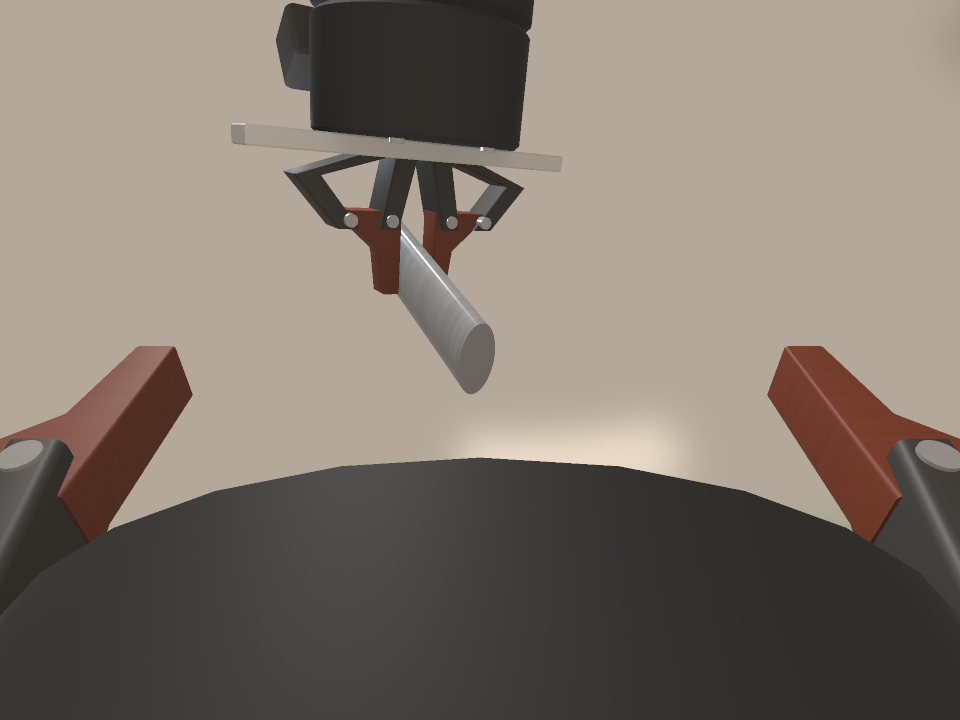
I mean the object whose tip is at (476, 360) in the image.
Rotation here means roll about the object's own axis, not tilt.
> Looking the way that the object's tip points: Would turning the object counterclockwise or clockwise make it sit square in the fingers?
Counterclockwise
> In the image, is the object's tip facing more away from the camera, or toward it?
Toward
